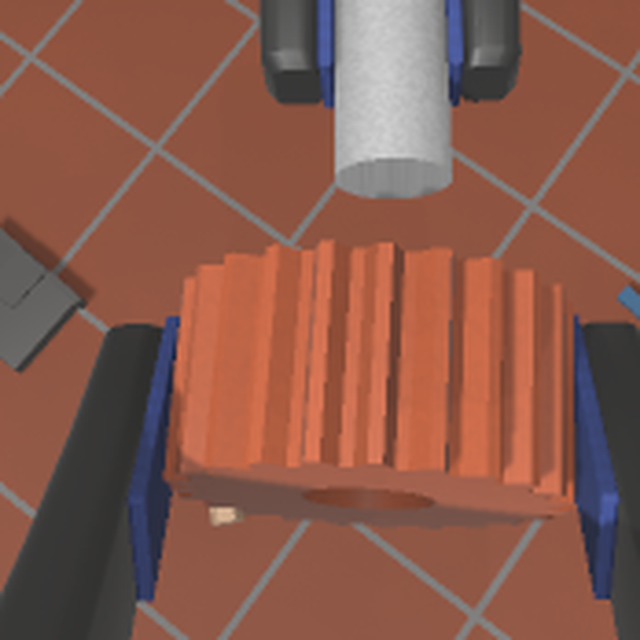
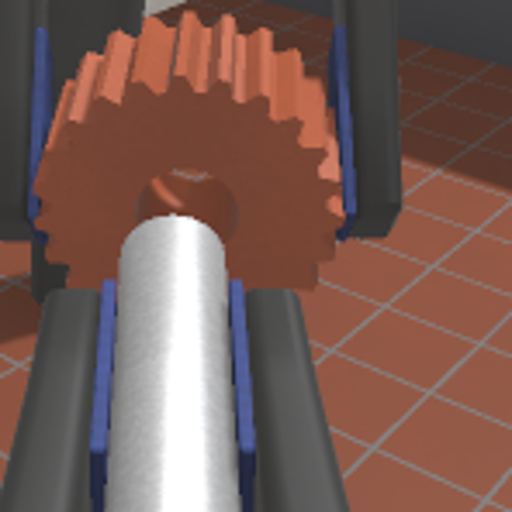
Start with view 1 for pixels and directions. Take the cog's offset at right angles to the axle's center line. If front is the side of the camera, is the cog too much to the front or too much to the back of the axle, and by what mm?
Too much to the back, 1 mm.
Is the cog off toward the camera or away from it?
away
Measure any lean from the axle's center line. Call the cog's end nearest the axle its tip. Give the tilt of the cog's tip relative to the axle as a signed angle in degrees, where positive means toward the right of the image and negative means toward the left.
+4°
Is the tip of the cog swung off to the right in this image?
Yes.
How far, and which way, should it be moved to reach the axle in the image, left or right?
2 mm right
